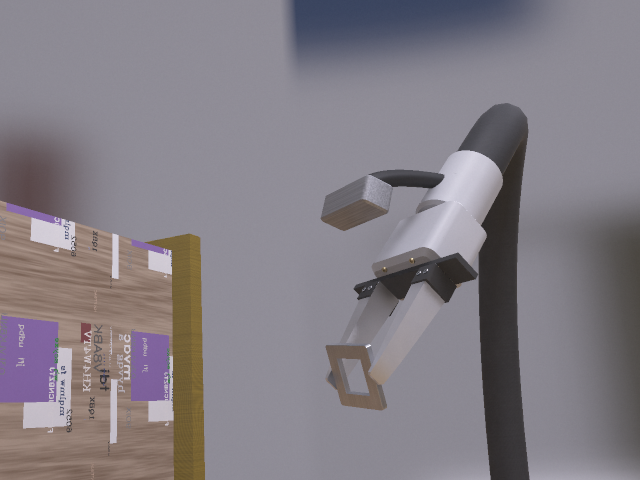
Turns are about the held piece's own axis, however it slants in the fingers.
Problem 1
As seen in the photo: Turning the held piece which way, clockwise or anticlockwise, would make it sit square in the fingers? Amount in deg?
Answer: Anticlockwise, 8 degrees
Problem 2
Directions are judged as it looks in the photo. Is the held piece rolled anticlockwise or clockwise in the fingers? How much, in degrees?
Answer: Clockwise, 8 degrees
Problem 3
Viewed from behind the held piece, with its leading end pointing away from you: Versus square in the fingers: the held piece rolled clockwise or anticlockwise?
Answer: Anticlockwise
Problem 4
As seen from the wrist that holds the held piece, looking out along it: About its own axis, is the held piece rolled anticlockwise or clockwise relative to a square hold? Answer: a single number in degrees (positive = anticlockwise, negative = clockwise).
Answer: 8
